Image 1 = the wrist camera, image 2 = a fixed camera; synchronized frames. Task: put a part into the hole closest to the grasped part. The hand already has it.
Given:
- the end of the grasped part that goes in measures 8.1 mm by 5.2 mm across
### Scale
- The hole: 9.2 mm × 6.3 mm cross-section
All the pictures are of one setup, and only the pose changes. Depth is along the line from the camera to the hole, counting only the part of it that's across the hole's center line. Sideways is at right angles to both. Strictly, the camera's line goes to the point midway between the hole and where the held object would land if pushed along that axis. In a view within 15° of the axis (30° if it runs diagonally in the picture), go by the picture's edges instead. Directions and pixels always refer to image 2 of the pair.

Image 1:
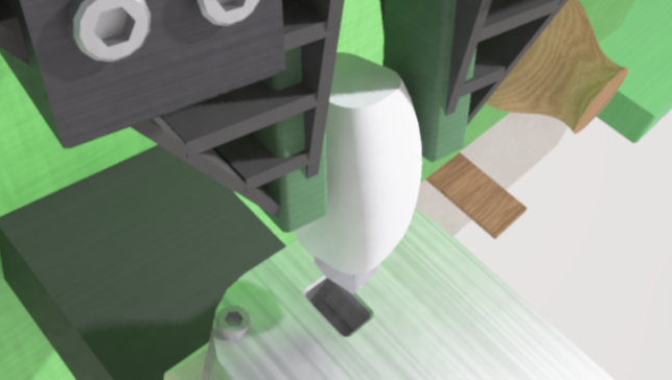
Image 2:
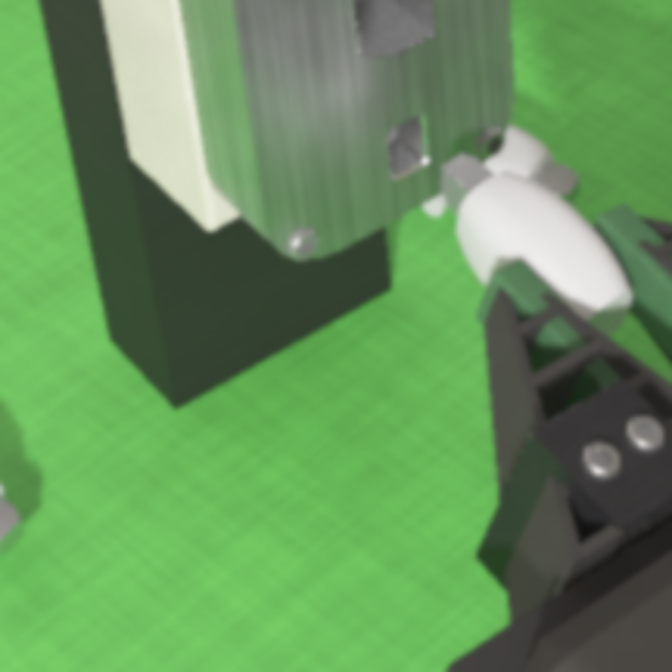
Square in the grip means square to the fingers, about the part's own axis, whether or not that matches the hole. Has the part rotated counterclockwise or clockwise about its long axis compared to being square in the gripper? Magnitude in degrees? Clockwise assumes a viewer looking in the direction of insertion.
counterclockwise, 13°
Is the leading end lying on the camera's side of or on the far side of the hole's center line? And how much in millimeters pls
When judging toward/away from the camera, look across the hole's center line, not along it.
far side, 0.7 mm
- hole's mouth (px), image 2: x=408, y=147
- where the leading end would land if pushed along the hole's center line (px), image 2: x=415, y=142
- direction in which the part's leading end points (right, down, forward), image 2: [-0.62, -0.63, 0.47]

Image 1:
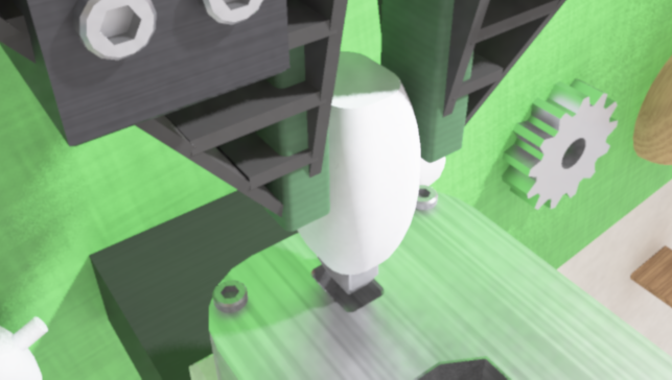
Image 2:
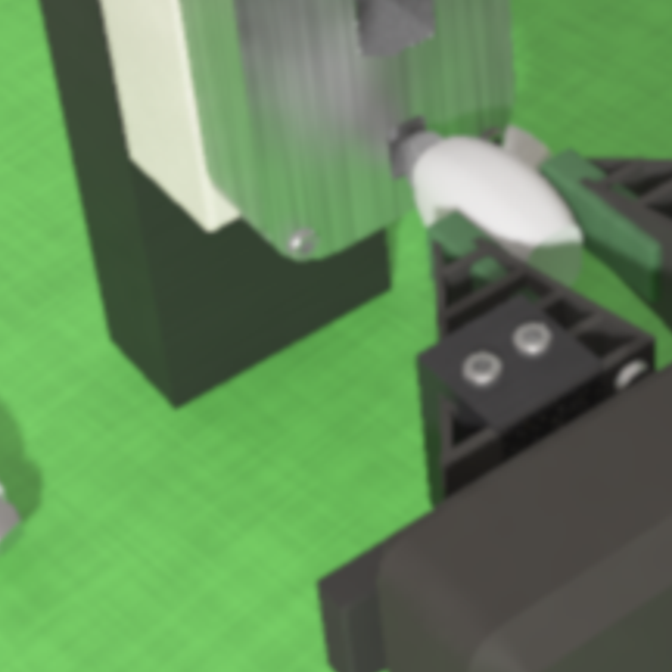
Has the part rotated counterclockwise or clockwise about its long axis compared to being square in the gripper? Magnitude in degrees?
0°
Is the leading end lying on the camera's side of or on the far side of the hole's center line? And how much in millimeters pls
0.0 mm
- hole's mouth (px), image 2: x=408, y=147
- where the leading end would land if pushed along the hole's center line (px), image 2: x=408, y=147
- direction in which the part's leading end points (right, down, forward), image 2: [-0.57, -0.46, 0.68]

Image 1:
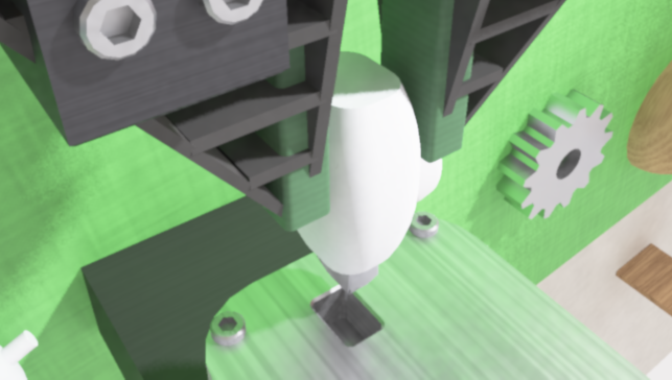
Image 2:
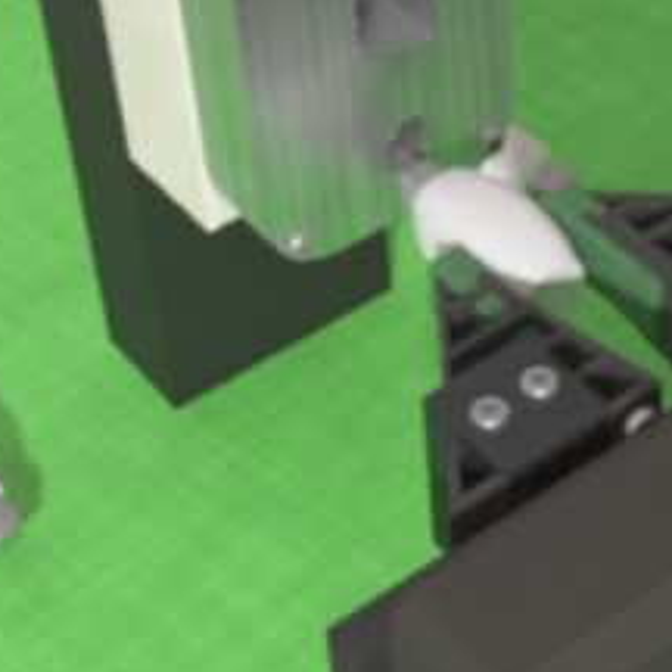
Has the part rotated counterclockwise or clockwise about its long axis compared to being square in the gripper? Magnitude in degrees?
0°
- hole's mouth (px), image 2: x=408, y=147
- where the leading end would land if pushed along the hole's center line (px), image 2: x=397, y=169
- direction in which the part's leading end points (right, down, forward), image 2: [-0.58, -0.47, 0.67]
